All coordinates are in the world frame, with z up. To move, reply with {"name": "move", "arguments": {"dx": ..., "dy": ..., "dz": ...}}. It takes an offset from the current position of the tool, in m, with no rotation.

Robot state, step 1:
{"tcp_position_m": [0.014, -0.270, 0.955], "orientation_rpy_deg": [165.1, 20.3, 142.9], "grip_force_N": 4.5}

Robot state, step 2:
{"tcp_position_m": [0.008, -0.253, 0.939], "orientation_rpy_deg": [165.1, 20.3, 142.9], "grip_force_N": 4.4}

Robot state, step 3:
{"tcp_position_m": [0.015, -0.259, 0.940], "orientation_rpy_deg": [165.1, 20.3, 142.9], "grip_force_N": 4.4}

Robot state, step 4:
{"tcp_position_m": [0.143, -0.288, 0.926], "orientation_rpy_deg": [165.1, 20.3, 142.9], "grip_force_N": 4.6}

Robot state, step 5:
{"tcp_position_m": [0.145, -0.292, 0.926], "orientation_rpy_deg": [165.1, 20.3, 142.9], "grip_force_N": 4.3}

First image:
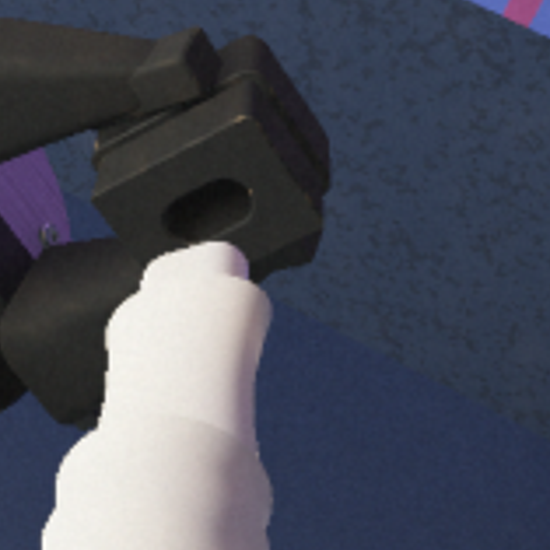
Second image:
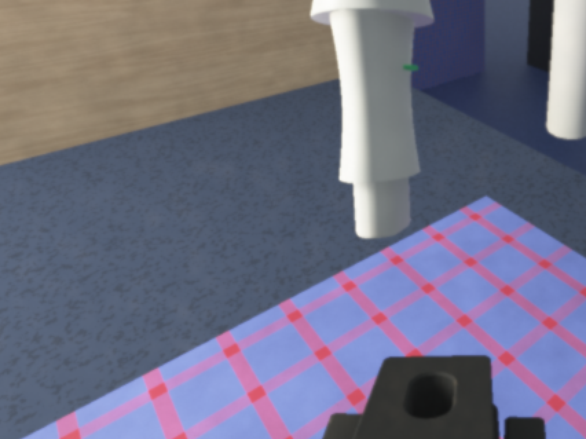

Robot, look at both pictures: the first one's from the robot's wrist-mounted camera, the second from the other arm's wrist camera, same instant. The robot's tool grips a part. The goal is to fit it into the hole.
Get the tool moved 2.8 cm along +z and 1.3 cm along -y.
{"name": "move", "arguments": {"dx": 0.000, "dy": -0.013, "dz": 0.028}}
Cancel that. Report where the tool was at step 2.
[0.008, -0.253, 0.939]
